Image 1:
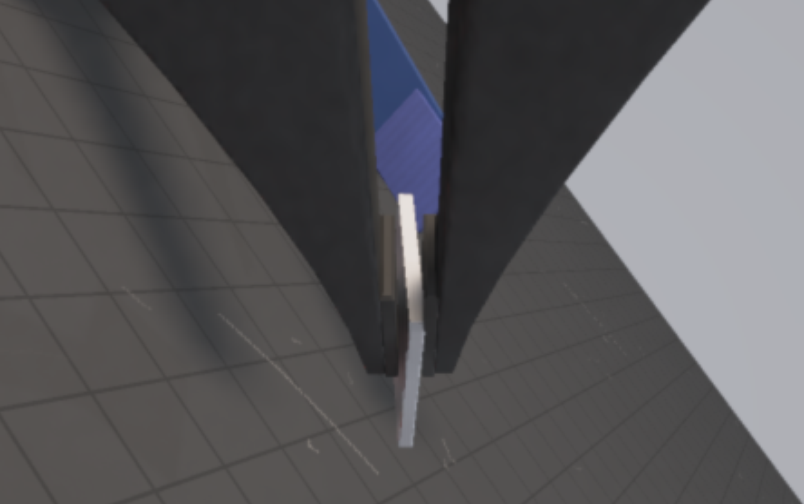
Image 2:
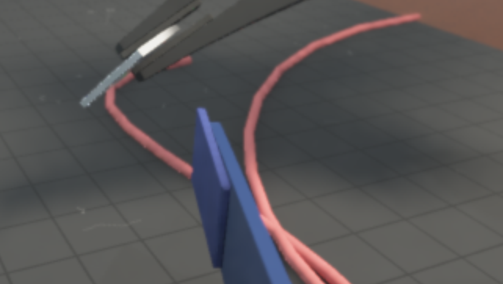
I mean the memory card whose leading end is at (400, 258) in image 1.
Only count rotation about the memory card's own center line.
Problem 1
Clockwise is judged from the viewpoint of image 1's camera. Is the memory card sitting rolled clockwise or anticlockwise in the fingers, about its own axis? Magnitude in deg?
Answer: 5° clockwise

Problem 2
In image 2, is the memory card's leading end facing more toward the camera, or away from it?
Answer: toward

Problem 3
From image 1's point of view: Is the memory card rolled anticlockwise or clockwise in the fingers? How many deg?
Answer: 5° clockwise

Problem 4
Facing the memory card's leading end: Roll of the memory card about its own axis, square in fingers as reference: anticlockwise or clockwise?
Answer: anticlockwise
